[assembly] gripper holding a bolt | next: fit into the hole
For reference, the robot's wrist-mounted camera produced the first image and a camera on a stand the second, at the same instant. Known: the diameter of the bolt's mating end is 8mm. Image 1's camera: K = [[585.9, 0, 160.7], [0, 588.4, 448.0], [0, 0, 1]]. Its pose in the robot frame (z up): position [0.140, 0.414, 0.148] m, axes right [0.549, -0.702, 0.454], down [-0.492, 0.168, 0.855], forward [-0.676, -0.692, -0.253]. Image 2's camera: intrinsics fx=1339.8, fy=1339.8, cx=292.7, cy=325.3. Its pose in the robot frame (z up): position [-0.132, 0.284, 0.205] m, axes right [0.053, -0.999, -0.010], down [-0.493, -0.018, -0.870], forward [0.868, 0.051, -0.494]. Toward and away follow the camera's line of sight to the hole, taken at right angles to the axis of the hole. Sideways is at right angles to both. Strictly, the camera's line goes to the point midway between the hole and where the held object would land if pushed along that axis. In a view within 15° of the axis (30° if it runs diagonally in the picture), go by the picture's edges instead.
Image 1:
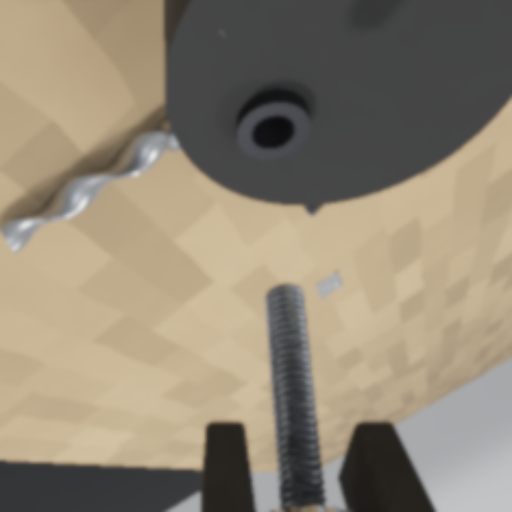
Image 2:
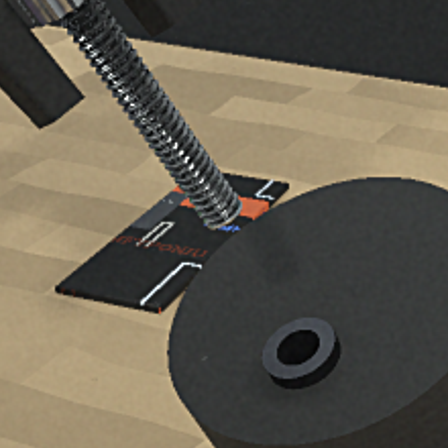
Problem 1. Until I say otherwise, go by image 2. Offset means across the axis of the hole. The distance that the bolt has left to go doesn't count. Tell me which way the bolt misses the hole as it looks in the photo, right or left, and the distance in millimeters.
Right, 0.8 millimeters
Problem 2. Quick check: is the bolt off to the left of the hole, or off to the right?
It's off to the right.
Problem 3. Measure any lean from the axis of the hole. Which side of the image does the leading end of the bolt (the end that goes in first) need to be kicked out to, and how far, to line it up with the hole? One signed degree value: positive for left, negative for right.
5°
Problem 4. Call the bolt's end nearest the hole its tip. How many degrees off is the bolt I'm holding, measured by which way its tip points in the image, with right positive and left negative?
5°
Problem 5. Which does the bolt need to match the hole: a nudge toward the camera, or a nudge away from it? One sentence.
It needs a nudge away from the camera.
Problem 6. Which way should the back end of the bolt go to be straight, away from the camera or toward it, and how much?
Toward the camera, 10 degrees.
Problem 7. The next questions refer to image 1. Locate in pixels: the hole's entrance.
[273, 132]
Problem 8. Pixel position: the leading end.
[284, 295]
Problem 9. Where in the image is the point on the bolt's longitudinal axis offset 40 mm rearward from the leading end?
[300, 476]
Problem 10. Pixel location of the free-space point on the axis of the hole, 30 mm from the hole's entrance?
[280, 253]
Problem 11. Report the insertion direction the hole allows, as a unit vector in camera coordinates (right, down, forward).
[0.00, -0.96, 0.27]
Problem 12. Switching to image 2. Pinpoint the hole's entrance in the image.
[298, 347]
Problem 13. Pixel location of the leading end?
[225, 215]
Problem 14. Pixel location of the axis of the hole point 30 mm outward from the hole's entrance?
[239, 246]
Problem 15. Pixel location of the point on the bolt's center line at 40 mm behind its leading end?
[99, 38]
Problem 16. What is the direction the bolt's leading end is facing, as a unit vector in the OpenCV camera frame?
[0.49, 0.69, 0.53]
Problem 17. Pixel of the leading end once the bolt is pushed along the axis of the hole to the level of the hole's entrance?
[303, 348]
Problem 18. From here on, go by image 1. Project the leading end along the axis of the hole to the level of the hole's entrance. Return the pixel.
[274, 137]
